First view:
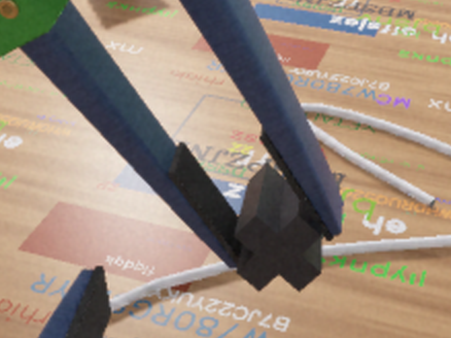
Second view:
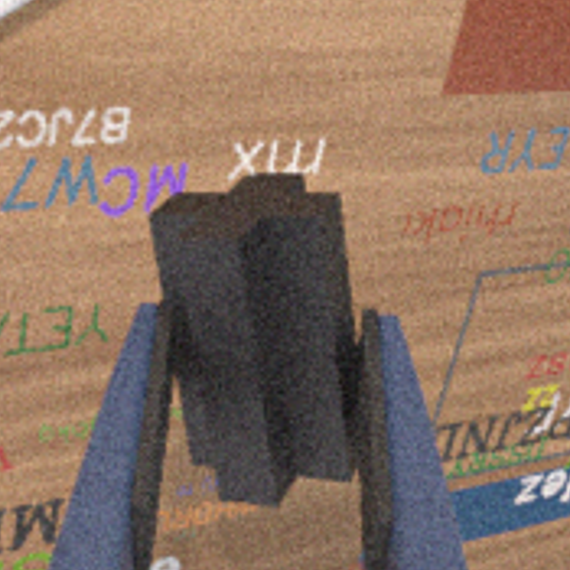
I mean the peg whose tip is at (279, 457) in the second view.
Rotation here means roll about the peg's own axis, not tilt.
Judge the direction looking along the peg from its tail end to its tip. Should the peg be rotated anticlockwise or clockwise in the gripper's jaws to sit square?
anticlockwise
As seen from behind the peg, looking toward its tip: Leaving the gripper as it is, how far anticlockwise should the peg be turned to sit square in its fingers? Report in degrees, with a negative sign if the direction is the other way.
21
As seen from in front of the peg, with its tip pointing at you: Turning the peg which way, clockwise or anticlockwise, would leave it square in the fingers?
clockwise
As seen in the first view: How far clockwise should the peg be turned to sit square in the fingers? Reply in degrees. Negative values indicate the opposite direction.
21
